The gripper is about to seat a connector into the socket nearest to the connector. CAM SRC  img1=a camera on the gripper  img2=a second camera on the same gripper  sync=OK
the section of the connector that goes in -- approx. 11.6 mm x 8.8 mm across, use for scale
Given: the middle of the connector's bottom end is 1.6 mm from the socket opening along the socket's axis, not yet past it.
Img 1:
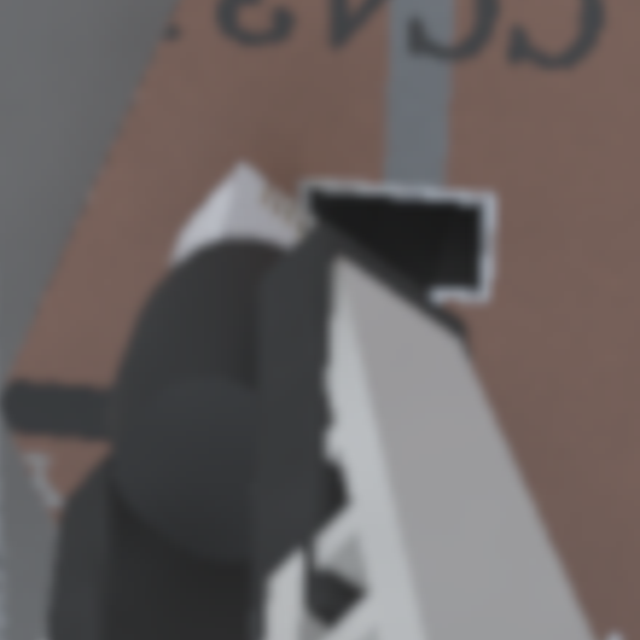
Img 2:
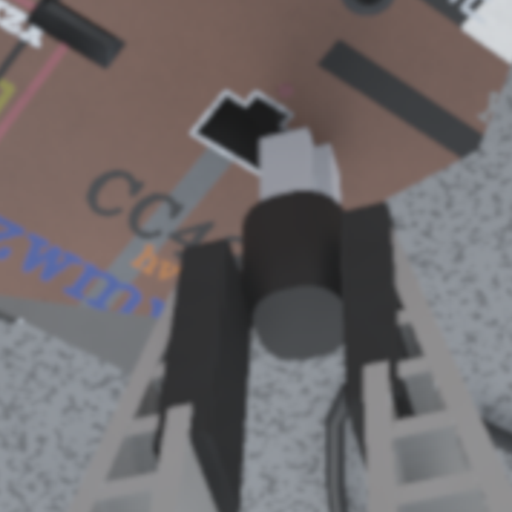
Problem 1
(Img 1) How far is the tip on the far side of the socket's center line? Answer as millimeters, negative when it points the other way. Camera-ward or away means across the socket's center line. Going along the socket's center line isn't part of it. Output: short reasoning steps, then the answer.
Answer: Img 1: tip at (279, 247), socket at (395, 240)
Img 2: tip at (295, 166), socket at (246, 135)
Let g be the gap along the axis, d the offset away from img 1's camera, and s the offset to the right in img 1
s ≈ -7.5 mm
In img 1 it looks 2.3 mm out along the axis: 0.49 g + 0.87 d + 0.03 s = 2.3
In img 2 it looks 5.2 mm out along the axis: 0.51 g - 0.47 d - 0.72 s = 5.2
Solving: g = 1.5 mm, d = 2.1 mm
=> +2.1
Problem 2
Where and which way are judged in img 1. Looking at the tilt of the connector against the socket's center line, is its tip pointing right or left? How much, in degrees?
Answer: left, 1°
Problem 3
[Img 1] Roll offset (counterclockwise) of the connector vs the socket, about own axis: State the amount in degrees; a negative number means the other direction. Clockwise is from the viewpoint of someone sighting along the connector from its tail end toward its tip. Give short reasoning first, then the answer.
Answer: Across its tip, its midline runs from (213, 195) to (346, 299)
Matched to the socket, that would run from (195, 241) to (364, 253)
So it's rolled about 37° clockwise
=> -37
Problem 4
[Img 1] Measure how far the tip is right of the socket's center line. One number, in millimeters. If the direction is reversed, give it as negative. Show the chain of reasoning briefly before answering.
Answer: Tip at (279, 247), socket at (395, 240)
Gap along the axis ≈ 1.6 mm
Pushed straight in, it lands at (283, 236)
Its miss has a component of 109.3 px left
Scale that way ≈ 14.65 px/mm
Offset = 109.3 / 14.65 = 7.5 mm
=> -7.5
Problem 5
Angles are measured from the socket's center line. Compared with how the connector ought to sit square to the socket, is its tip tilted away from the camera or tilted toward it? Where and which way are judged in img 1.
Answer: Away from the camera
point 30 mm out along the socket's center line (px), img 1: (337, 481)
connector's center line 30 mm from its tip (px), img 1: (223, 449)
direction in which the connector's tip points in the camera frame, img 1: [0.08, -0.43, 0.90]
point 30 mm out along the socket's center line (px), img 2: (268, 263)
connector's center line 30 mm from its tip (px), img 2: (301, 309)
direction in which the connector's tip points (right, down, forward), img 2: [-0.05, -0.61, 0.79]
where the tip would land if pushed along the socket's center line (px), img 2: (293, 160)
